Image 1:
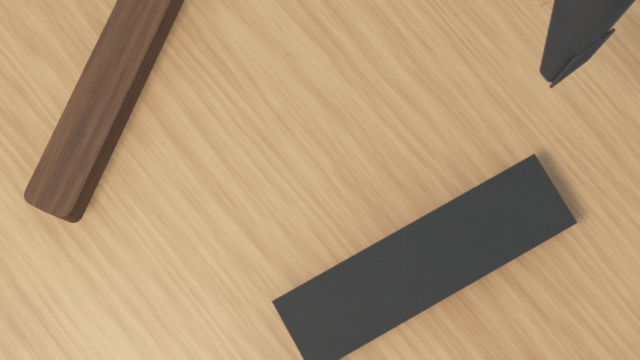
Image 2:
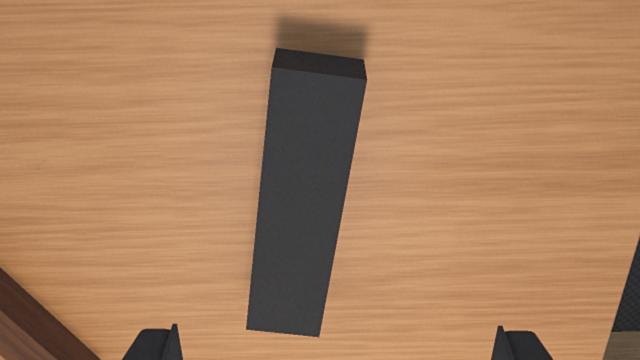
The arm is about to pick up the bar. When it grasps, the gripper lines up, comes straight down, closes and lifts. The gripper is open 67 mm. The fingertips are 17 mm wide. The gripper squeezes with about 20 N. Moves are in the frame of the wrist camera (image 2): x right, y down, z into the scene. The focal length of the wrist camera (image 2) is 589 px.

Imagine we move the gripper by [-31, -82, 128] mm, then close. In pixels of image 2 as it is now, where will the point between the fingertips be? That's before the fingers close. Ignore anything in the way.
[257, 77]

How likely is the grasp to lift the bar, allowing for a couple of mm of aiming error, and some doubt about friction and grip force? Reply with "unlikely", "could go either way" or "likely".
unlikely

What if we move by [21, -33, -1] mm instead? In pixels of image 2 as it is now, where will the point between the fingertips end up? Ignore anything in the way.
[433, 197]

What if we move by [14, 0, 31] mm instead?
[386, 318]

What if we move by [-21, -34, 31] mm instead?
[254, 192]
